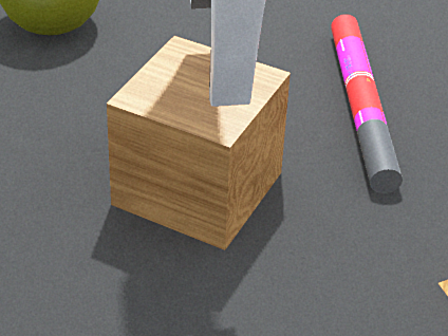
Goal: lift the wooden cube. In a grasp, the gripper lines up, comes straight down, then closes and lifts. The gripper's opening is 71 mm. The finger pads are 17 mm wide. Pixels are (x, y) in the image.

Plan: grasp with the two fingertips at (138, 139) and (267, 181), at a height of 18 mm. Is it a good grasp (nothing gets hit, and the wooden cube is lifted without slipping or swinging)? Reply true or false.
true
